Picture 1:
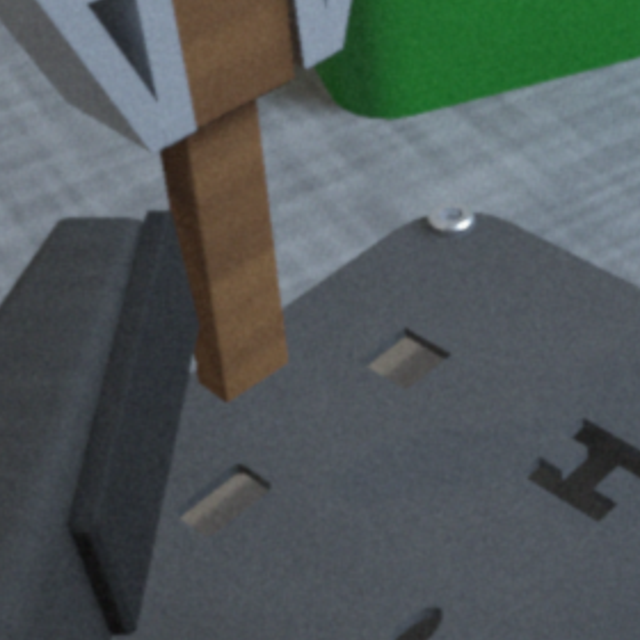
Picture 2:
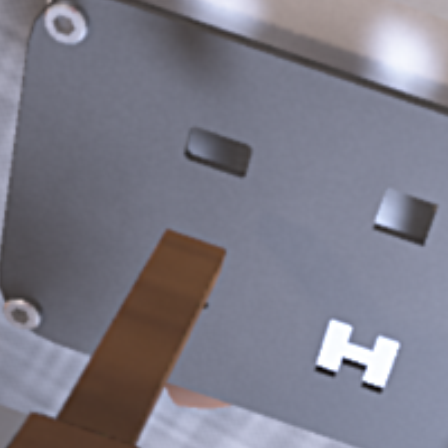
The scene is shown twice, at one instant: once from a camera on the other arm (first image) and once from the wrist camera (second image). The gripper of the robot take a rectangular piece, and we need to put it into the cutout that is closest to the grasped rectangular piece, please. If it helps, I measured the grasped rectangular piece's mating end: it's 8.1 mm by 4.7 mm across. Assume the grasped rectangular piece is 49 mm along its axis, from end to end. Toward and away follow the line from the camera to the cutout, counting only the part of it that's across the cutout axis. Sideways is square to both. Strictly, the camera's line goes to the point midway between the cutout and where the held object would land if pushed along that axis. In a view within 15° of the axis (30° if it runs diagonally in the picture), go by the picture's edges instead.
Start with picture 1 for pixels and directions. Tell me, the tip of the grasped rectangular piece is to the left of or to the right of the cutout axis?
right
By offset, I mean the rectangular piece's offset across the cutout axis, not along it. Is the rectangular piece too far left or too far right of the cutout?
right
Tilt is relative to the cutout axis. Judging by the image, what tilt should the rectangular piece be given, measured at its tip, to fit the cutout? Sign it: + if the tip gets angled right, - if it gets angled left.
2°
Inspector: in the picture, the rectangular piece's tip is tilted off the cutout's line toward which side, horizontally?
Left
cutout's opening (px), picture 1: [223, 499]
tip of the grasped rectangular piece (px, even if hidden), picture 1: [244, 374]
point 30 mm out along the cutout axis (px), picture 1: [175, 283]
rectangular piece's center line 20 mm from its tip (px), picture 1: [221, 214]
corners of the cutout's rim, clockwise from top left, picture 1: [171, 512], [238, 461], [274, 486], [208, 539]
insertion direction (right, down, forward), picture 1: [0.03, 0.80, 0.61]
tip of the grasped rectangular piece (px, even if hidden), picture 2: [194, 249]
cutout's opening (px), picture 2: [217, 152]
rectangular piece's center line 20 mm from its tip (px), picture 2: [133, 362]
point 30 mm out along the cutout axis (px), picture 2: [127, 288]
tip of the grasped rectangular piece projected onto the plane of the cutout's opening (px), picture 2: [238, 176]
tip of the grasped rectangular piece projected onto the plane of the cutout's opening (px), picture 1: [267, 491]
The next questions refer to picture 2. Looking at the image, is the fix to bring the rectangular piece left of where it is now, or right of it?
The fix is to bring it left.
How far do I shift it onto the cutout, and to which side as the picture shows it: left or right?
4 mm to the left
